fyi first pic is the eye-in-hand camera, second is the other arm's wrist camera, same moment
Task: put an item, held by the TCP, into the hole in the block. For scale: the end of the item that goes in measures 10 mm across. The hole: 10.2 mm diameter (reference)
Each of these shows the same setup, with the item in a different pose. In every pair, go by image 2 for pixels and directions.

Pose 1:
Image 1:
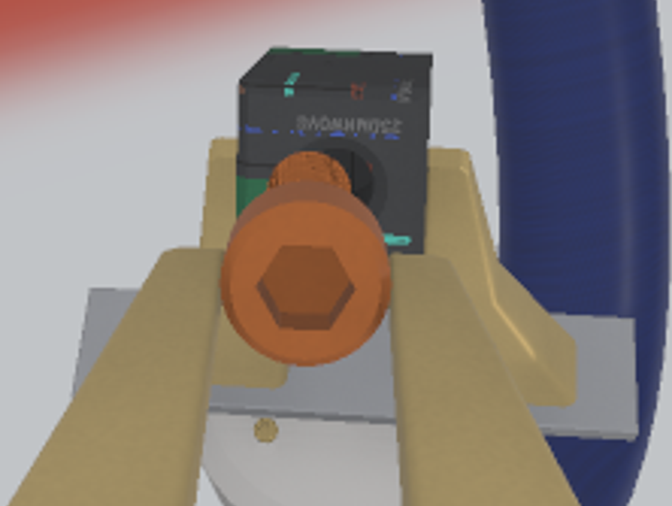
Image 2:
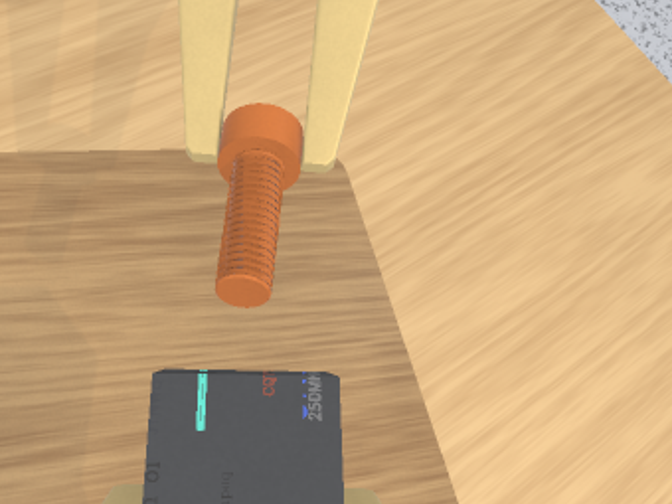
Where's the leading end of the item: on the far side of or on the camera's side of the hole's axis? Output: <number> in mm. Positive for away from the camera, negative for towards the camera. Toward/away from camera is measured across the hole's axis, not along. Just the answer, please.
+5

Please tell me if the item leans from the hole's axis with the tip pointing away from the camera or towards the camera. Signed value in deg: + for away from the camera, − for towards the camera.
0
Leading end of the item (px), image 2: (242,293)

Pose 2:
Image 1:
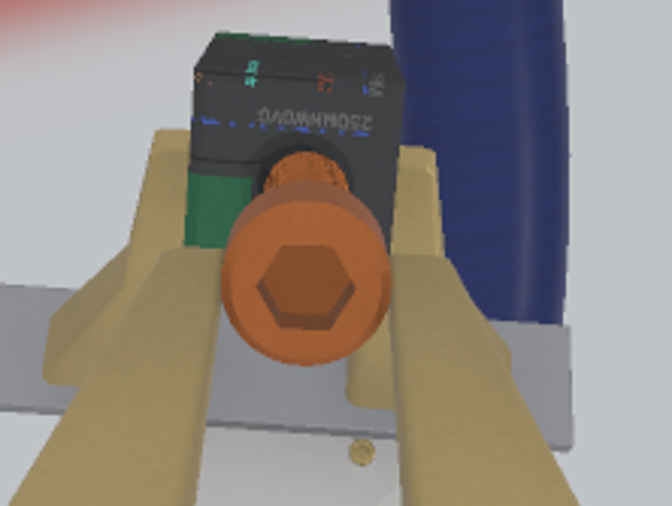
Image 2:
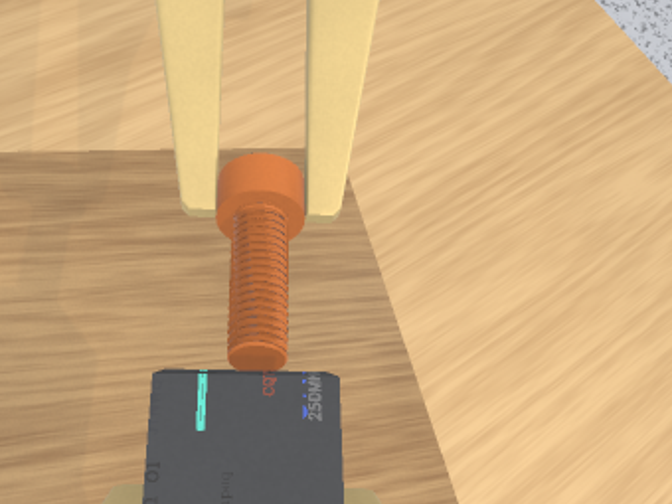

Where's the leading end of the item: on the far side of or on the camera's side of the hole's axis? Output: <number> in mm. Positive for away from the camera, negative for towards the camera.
+2

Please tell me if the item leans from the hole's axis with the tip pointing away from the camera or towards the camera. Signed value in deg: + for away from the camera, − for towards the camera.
0
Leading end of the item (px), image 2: (257,360)

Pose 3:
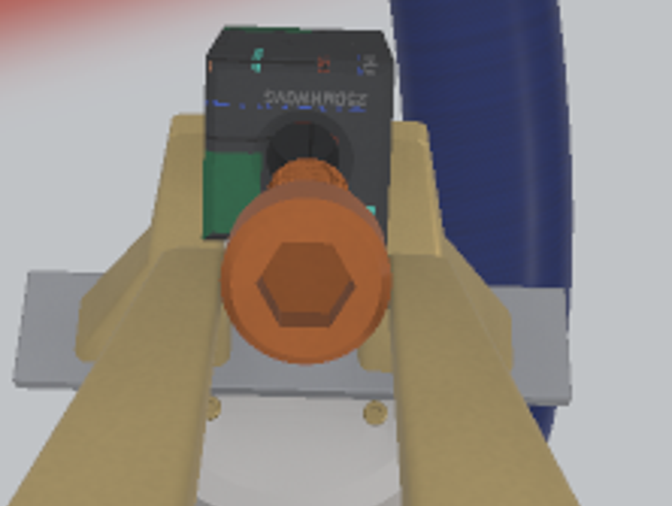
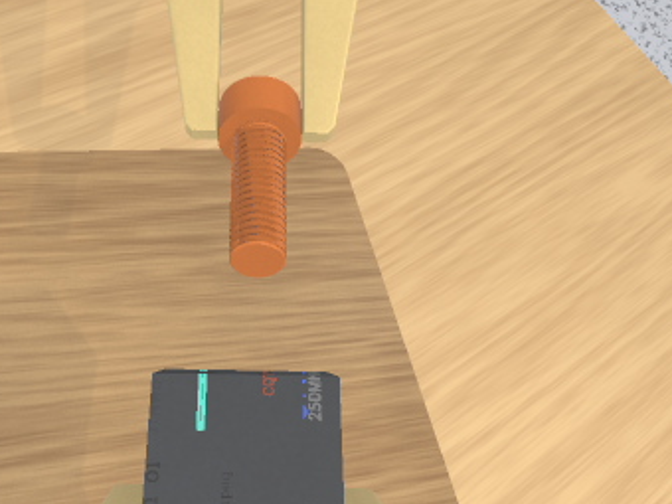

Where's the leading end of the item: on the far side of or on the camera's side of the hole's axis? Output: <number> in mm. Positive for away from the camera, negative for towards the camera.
+1

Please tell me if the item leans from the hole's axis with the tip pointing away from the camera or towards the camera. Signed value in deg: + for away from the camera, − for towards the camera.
-2
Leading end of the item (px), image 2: (257,261)

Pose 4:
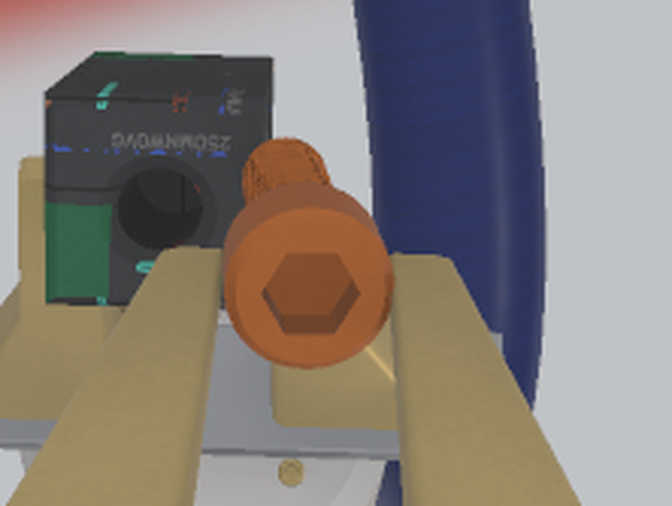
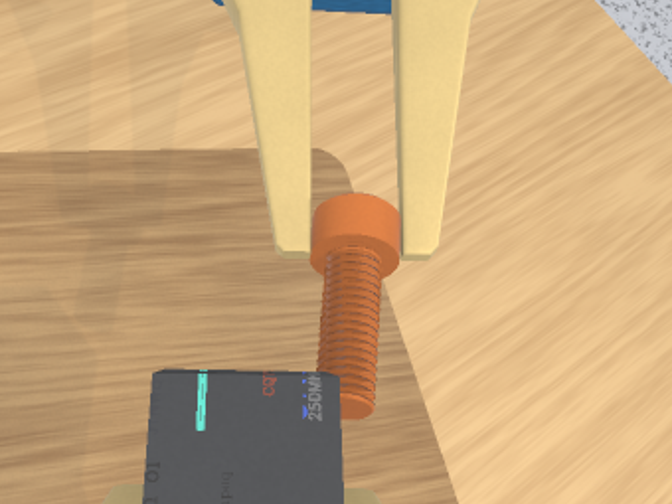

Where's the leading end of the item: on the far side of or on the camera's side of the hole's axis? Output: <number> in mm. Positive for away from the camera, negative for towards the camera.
+6

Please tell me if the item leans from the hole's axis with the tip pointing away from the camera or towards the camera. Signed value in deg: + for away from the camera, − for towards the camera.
+3
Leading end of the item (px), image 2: (343,409)

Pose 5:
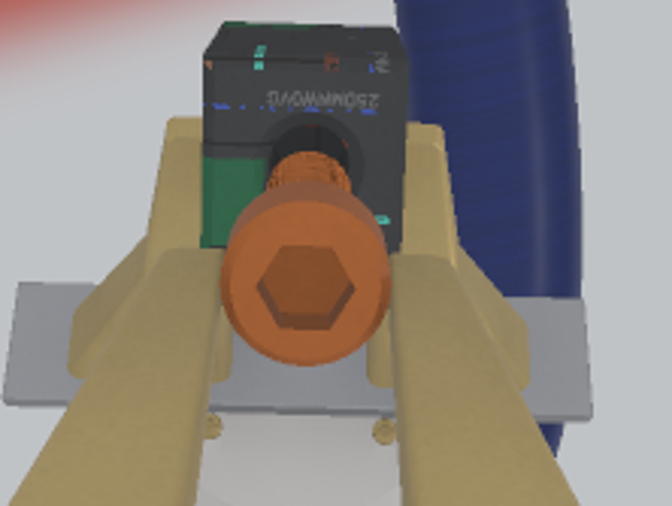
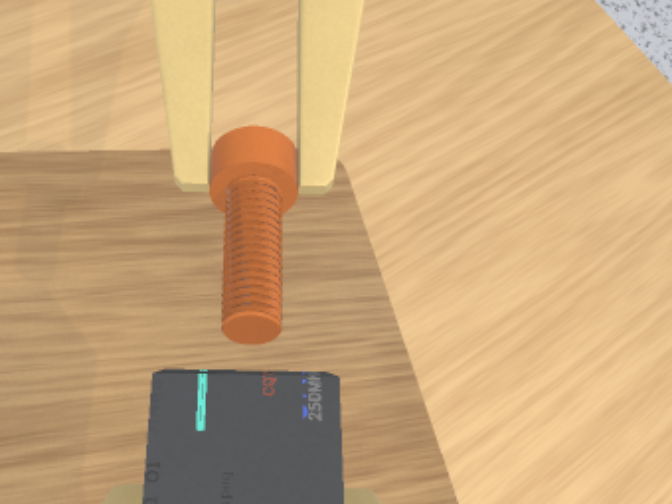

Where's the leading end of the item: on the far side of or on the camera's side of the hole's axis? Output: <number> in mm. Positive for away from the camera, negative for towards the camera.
0

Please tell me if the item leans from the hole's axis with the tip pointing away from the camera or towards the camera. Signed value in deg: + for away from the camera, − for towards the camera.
0
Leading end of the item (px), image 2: (251,330)
